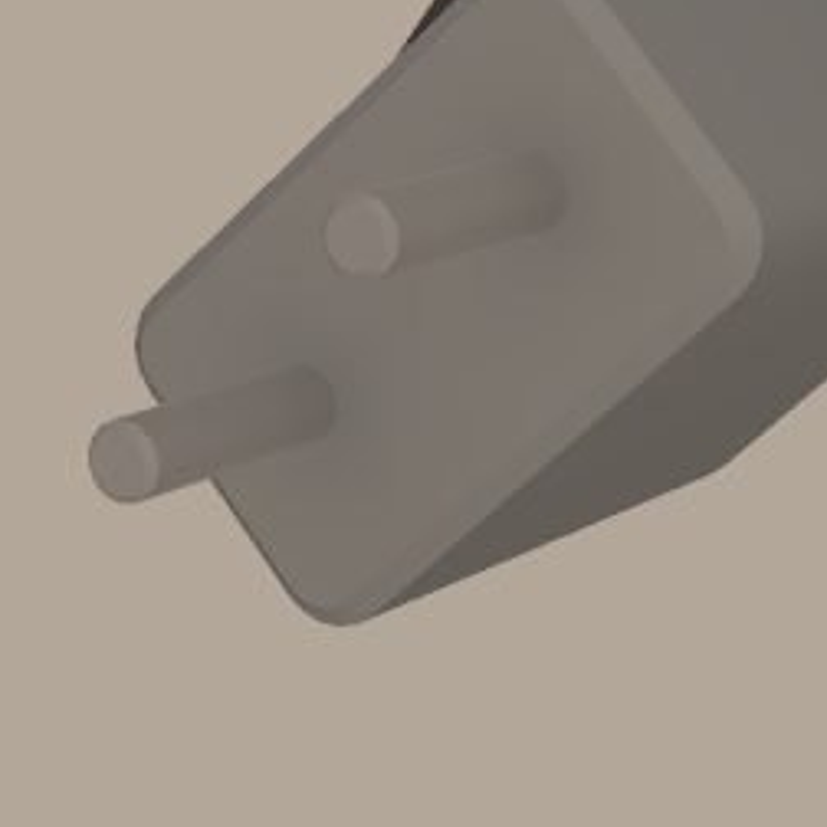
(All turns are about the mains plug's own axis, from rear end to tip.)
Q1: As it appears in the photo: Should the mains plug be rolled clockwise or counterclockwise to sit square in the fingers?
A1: Clockwise
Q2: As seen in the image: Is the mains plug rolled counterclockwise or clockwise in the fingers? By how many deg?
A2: Counterclockwise, 26.4°
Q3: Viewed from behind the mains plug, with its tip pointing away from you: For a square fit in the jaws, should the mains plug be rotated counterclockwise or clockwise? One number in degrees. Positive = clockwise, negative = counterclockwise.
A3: -26.4
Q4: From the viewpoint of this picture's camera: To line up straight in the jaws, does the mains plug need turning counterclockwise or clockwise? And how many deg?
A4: Clockwise, 26.4°
